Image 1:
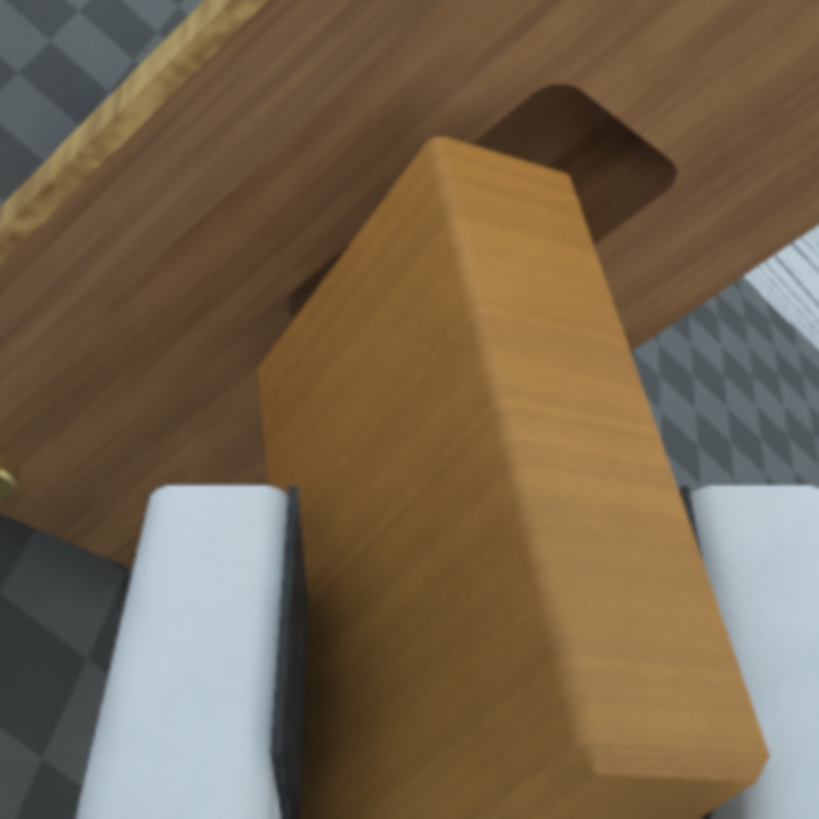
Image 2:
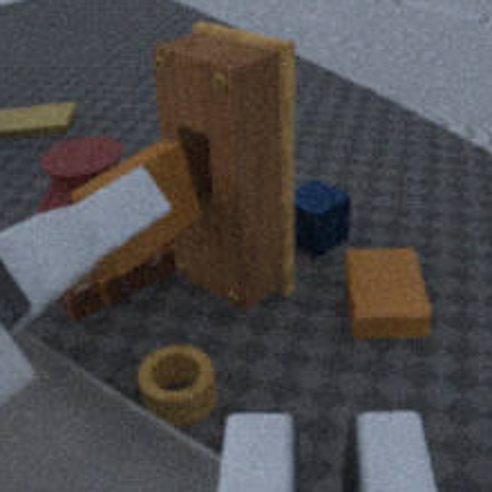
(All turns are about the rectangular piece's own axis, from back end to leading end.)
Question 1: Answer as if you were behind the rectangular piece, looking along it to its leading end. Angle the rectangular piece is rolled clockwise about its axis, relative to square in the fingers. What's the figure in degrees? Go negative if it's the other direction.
29

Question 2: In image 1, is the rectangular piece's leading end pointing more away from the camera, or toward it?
away

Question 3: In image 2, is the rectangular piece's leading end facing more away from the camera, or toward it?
away
